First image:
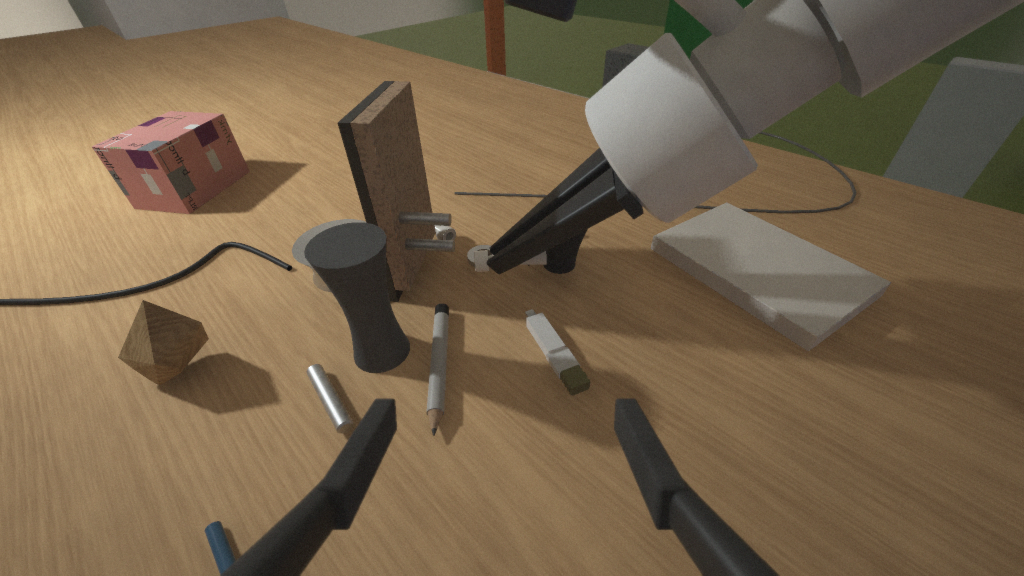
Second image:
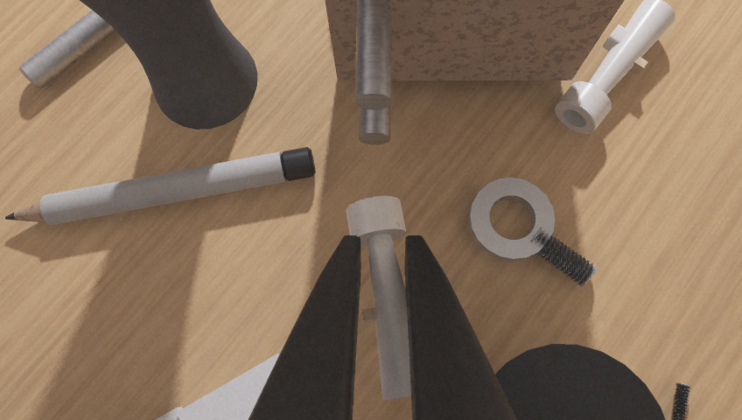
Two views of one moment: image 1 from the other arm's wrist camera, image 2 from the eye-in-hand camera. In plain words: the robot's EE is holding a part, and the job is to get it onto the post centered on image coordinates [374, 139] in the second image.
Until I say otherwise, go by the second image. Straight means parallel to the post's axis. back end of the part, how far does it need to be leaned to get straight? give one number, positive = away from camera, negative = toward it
+2°

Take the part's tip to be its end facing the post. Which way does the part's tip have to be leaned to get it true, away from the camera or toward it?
Toward

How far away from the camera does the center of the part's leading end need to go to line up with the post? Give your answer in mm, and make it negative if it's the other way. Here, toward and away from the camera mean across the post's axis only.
-11.6

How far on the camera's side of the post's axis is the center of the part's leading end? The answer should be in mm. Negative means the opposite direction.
-11.6

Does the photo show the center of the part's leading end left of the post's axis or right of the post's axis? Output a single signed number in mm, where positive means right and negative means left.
-0.3

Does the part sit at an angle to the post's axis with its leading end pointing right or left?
left

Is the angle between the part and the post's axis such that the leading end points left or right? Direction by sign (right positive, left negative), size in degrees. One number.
-10

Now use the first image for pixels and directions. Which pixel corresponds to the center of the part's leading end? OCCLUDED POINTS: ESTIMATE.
[475, 261]

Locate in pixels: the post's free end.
[453, 246]

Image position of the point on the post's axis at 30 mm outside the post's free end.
[498, 248]

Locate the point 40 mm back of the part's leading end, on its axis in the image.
[534, 256]

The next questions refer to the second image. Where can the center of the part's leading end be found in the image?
[372, 205]

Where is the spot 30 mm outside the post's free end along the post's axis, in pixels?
[373, 259]

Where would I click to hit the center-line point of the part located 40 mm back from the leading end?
[402, 362]

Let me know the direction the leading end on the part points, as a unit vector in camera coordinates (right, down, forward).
[-0.17, -0.94, 0.30]

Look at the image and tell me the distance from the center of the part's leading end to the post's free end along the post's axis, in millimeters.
13.6 mm

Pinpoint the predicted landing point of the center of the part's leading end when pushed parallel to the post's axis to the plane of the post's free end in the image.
[373, 155]

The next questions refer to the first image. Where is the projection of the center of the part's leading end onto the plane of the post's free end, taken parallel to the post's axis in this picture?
[455, 260]
